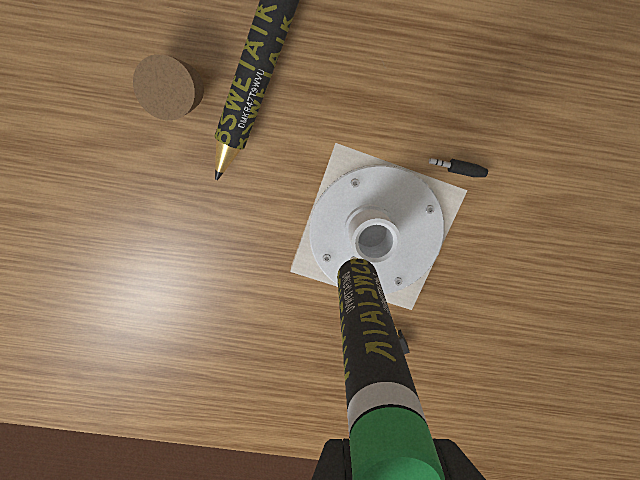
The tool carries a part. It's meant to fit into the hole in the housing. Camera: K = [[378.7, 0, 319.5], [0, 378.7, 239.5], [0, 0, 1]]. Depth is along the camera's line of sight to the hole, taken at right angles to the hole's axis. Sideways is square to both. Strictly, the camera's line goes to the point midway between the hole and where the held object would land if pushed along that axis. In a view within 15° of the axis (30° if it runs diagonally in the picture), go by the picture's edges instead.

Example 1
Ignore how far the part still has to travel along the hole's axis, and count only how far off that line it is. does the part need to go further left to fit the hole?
no

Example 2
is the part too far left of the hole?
yes

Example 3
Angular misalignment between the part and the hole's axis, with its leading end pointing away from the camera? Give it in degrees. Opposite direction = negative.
0

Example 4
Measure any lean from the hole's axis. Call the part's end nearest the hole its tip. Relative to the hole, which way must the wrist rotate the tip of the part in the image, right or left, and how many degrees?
Left, 2 degrees

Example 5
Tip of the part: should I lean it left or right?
Left.

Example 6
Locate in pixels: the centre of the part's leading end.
(353, 257)

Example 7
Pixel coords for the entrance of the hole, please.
(376, 242)

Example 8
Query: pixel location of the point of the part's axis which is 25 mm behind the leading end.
(357, 276)

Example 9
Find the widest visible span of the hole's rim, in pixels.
36

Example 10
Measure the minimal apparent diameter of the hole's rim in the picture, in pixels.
33

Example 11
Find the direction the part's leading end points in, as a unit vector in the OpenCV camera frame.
[0.01, -0.31, 0.95]

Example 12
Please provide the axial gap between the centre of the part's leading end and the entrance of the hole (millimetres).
19.8

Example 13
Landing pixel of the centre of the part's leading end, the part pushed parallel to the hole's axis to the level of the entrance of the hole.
(349, 246)

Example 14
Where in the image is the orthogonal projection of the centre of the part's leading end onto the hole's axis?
(382, 253)
